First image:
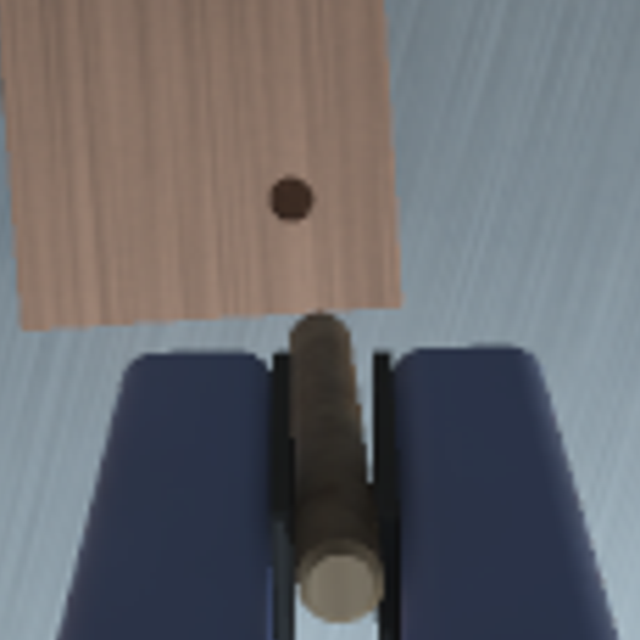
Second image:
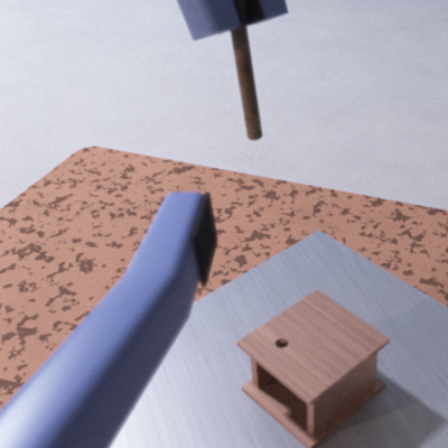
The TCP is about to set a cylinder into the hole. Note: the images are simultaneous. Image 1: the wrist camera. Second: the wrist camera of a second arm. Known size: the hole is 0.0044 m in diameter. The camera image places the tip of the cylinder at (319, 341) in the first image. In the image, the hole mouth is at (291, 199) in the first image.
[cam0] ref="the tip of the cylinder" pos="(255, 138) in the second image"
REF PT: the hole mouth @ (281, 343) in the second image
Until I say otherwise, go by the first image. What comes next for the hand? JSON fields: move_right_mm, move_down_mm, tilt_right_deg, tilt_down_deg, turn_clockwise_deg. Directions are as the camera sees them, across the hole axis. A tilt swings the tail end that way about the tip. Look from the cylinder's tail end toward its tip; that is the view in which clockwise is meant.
{"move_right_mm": -3.0, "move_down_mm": -3.4, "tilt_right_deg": -1, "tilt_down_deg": -6, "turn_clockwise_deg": 0}

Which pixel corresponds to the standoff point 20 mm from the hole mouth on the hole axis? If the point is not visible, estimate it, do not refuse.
(288, 216)

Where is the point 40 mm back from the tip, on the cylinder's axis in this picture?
(336, 533)

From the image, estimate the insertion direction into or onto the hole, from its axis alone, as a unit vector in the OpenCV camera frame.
[0.02, -0.20, 0.98]

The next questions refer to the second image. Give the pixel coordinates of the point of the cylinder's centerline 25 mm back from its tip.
(241, 44)

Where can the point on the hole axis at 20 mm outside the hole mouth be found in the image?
(279, 298)

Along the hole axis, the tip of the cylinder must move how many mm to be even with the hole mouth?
77 mm

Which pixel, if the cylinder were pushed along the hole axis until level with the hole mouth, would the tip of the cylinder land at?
(268, 341)

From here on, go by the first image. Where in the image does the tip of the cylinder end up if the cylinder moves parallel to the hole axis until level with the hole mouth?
(321, 235)
